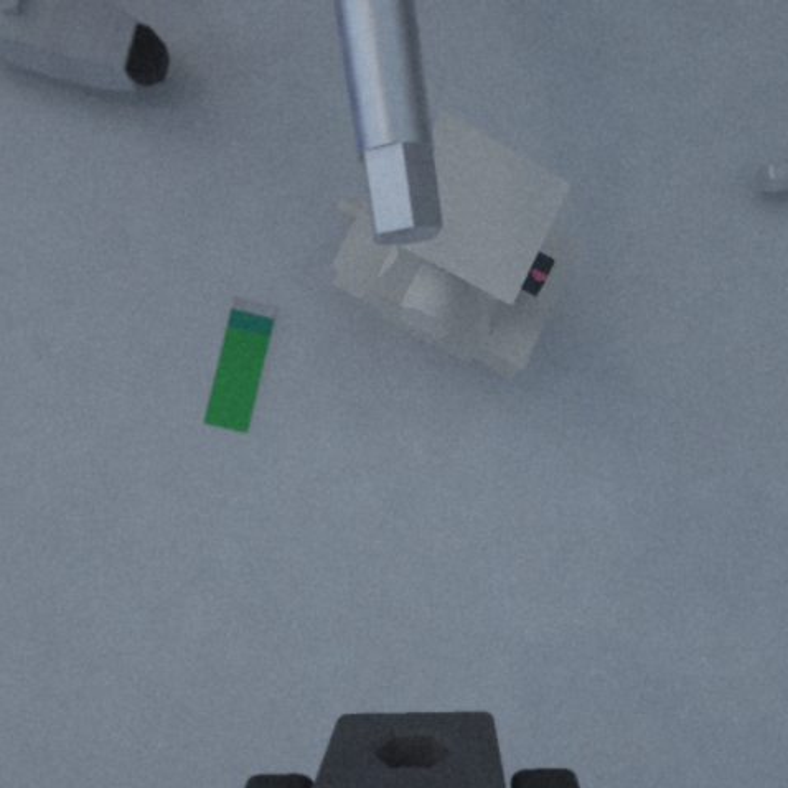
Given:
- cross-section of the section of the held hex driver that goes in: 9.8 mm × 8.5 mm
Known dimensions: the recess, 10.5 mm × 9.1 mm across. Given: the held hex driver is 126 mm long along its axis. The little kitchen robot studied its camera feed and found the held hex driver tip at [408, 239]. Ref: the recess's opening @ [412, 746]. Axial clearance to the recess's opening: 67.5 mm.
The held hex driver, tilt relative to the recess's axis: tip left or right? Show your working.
Tip at [408, 239]
20 mm back along its center line: [383, 66]
If it were straight, that would be at [406, 76]
The difference has a component of 22.4 px left
At about 8.06 px/mm, that's 22.4 / 8.06 = 2.8 mm
Its back end leans asin(2.8 / 20) = 8° that way, so its tip points right
Answer: Right

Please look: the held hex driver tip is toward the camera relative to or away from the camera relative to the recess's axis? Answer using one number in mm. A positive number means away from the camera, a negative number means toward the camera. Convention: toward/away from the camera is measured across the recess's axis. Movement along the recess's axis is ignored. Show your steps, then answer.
Tip at [408, 239], recess at [412, 746]
Gap along the axis ≈ 67.5 mm
Pushed straight in, it lands at [413, 737]
Its miss has a component of 9.5 px away from the camera
Scale that way ≈ 3.53 px/mm
Offset = 9.5 / 3.53 = 2.7 mm
Answer: 2.7

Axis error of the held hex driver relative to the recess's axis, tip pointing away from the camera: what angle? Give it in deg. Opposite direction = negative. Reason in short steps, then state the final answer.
If it were straight, the held hex driver would be seen about 107° from end-on
It's seen about 99° from end-on
Its back end leans 107 - 99 = 8° toward the camera, so its tip points away from the camera
Answer: 8

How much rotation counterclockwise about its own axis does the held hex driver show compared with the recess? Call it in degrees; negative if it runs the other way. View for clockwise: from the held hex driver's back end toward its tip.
-19

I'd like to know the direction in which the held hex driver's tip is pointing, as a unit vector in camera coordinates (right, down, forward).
[0.13, 0.96, 0.23]
